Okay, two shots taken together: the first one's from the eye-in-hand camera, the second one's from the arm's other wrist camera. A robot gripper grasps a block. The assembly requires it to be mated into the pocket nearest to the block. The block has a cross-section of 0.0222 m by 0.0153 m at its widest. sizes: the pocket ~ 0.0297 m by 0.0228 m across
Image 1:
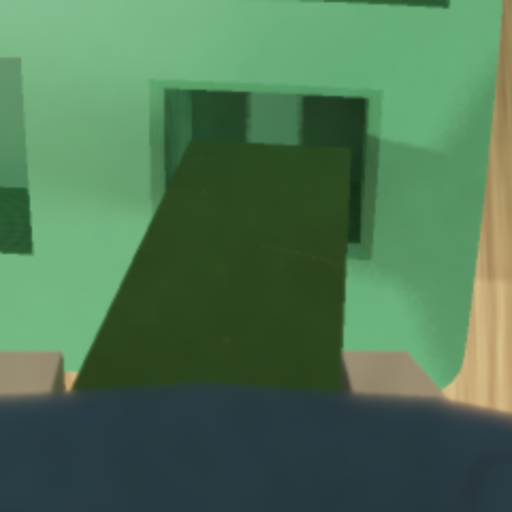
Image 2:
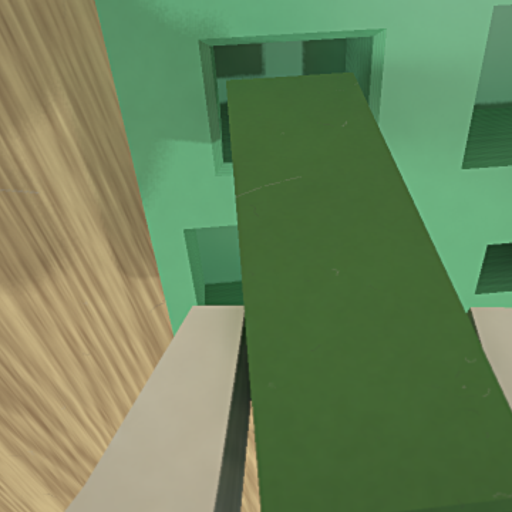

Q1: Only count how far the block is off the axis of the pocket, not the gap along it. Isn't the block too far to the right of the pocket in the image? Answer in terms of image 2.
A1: No

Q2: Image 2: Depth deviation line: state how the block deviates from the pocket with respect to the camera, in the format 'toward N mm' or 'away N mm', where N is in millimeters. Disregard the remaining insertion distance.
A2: toward 1.3 mm

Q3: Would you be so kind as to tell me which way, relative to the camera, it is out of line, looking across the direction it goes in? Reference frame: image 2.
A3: Toward the camera
